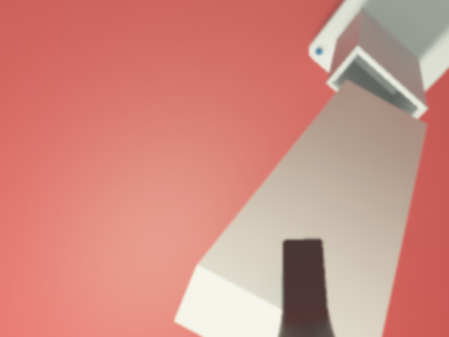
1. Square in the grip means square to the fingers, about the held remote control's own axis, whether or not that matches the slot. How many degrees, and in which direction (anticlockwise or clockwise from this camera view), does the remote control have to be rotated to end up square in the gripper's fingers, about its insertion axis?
23.1°, anticlockwise
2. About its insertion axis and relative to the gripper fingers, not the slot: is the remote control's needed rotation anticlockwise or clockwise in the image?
anticlockwise
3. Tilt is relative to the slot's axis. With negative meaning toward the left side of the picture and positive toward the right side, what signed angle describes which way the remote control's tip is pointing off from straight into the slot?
+7.8°
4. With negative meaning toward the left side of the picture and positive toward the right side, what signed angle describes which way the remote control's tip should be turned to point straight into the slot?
-7.8°
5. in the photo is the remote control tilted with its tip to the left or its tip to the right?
right
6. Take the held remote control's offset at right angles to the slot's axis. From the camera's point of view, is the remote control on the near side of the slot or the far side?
The near side.
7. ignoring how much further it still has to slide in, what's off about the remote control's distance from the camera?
it's too close
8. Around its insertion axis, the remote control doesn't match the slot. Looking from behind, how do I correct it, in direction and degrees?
Clockwise by 14.6°
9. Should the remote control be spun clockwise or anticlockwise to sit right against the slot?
clockwise
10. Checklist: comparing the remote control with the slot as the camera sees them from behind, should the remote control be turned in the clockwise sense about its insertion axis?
Yes
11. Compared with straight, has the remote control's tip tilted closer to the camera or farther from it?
Farther from the camera.
